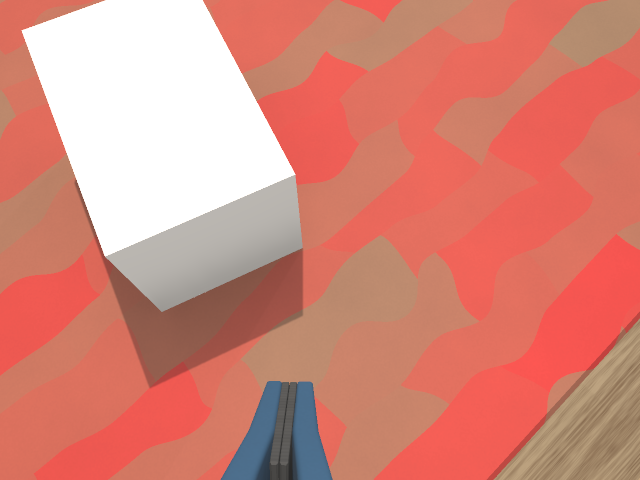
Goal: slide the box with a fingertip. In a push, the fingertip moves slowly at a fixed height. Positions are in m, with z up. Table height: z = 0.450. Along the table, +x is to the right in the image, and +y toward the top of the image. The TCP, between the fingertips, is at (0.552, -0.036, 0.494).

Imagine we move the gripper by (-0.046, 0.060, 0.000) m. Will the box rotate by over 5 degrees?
Yes.

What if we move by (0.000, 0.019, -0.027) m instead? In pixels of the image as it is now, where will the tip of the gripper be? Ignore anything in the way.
(295, 358)

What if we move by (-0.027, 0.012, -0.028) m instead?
(213, 380)

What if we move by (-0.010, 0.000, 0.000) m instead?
(252, 410)

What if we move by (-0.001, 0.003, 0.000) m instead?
(287, 400)

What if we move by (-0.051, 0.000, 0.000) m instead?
(104, 410)

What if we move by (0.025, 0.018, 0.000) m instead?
(377, 343)
